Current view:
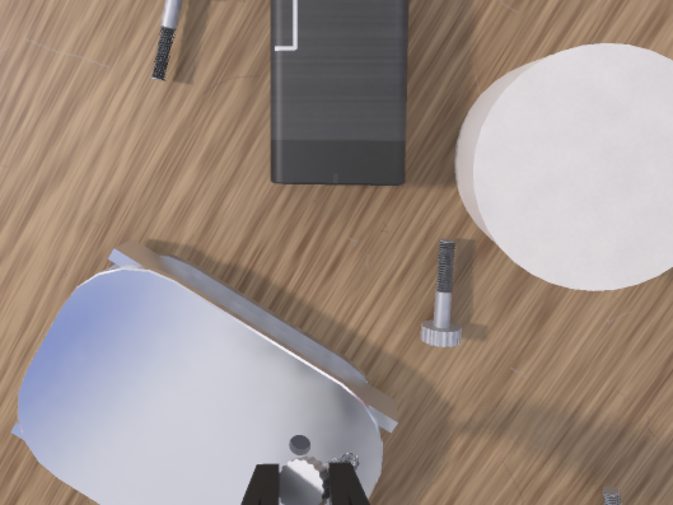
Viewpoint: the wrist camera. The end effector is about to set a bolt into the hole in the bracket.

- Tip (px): [351, 461]
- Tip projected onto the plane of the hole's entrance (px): [352, 440]
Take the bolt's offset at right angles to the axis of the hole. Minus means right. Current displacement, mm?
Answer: -11.8 mm
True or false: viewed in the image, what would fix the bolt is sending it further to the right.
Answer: False
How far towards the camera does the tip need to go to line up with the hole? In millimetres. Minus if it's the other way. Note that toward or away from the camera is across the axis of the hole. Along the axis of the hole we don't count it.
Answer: -3.2
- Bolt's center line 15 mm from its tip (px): [322, 476]
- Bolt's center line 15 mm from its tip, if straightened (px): [349, 503]
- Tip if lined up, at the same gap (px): [295, 466]
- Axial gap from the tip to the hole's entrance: 9.2 mm
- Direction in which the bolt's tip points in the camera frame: [0.43, 0.18, 0.89]
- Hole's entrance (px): [299, 445]
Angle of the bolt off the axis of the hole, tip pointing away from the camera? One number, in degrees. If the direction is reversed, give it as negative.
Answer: +15
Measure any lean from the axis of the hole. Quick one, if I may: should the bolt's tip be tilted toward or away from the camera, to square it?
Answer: Toward
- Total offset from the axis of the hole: 12.3 mm
